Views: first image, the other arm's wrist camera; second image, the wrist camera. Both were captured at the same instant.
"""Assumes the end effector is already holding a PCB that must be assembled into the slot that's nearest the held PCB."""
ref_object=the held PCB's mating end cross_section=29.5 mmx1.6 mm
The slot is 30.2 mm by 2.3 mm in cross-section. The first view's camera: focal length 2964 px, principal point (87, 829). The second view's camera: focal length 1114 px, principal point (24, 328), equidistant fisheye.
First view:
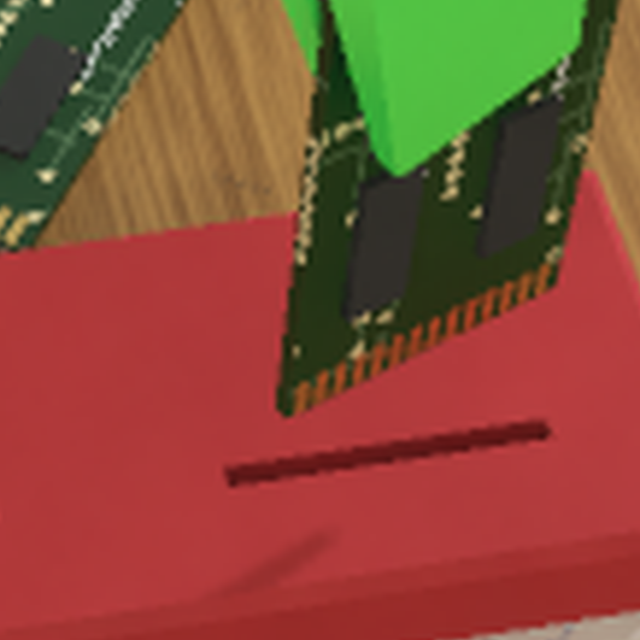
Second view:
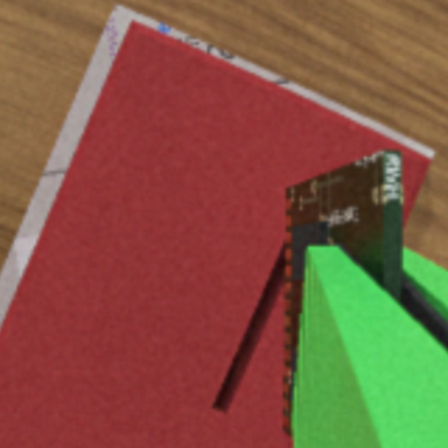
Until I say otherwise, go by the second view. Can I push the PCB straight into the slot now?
No. Tilt the PCB's tail end 2 degrees right and 3 degrees down in the image, pivoting on its leading end. Twist it 23 degrees clockwise, as seen from its tail end. Move the PCB 1.2 mm down in the image. Then guide it straight in.
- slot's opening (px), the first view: (389, 452)
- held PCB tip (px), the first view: (417, 348)
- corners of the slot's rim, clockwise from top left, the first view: (222, 467), (547, 418), (554, 437), (228, 487)
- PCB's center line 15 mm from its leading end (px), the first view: (440, 218)
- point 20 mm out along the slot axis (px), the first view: (410, 303)
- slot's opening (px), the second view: (264, 308)
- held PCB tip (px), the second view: (290, 310)
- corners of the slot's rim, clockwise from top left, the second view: (300, 201), (316, 209), (226, 414), (211, 408)
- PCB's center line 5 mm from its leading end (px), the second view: (298, 311)
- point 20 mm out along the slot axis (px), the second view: (298, 325)
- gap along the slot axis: 13.9 mm
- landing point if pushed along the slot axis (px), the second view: (267, 300)
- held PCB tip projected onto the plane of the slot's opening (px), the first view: (402, 449)
